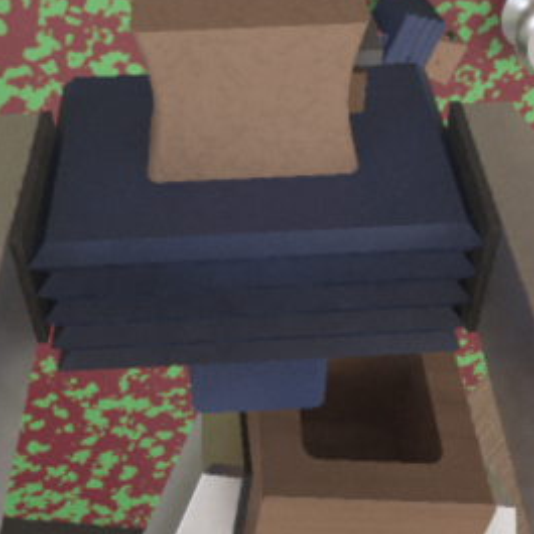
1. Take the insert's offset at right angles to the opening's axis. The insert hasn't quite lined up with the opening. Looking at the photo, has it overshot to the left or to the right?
It has overshot to the left.
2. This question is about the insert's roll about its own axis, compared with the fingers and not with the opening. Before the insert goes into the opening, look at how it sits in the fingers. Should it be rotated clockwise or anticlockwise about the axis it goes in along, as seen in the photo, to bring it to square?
It should be rotated clockwise.
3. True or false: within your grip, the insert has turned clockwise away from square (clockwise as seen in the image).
False
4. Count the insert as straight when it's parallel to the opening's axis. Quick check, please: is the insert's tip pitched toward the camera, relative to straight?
No
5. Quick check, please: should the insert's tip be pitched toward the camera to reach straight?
Yes
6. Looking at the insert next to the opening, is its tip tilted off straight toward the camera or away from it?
Its tip is tilted off away from the camera.
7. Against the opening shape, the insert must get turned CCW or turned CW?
CW
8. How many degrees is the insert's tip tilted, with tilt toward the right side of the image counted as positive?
6°
